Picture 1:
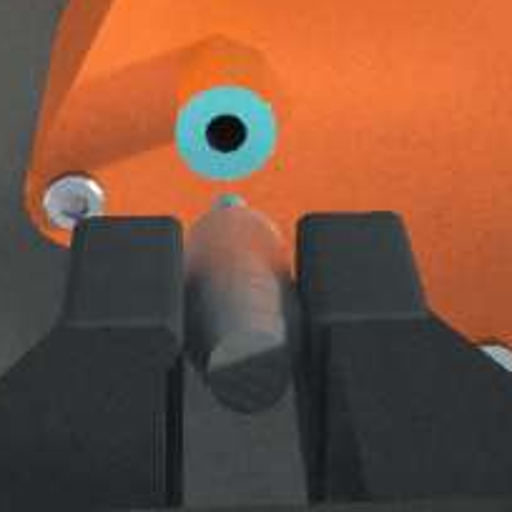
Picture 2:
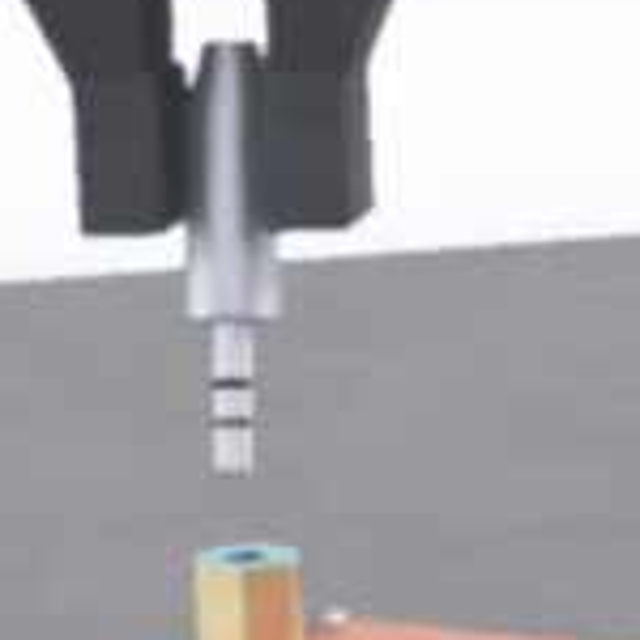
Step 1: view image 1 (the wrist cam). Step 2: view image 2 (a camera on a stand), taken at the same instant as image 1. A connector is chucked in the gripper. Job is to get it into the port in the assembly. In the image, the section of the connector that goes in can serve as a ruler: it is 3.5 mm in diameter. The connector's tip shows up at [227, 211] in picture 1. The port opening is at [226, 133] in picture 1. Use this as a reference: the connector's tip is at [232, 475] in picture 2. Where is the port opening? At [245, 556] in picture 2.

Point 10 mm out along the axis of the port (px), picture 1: [229, 183]
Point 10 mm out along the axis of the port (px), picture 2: [240, 449]
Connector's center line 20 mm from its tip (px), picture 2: [231, 253]
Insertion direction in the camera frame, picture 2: [0.05, 0.96, 0.26]
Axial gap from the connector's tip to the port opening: 8.3 mm
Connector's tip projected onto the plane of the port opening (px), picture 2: [237, 565]
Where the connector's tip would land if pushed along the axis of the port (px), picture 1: [224, 168]
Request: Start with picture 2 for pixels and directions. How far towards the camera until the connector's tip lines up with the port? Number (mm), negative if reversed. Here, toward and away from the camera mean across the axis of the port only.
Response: -3.6
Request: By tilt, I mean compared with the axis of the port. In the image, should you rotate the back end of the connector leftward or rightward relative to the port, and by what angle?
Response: Leftward, 3°
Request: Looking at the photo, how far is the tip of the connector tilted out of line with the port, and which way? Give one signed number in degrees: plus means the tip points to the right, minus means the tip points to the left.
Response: -3°
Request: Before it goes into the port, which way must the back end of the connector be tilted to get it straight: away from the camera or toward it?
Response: The back end must be tilted 13° toward the camera.
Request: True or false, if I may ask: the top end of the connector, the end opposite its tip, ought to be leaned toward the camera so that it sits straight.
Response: True
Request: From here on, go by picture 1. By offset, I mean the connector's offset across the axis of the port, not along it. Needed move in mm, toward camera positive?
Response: 3.7 mm
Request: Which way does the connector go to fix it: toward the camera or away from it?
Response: Toward the camera, 3.7 mm.
